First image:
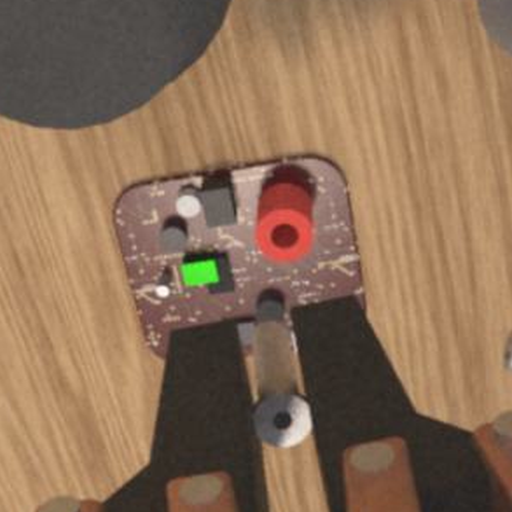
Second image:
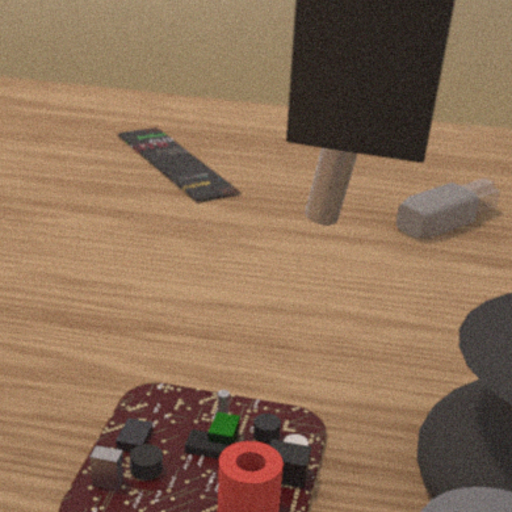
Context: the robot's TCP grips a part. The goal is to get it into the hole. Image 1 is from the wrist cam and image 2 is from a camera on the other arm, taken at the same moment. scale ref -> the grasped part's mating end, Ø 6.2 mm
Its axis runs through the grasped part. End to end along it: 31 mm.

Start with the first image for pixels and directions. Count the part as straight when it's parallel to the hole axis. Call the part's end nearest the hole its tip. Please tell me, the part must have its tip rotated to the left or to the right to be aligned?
To the right.

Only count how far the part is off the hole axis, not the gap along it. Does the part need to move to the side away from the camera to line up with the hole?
Yes

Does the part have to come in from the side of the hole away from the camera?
No

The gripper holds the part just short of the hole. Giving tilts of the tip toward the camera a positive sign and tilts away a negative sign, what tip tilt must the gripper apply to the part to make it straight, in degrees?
+10°

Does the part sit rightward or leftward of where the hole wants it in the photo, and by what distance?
Leftward, 2.4 mm
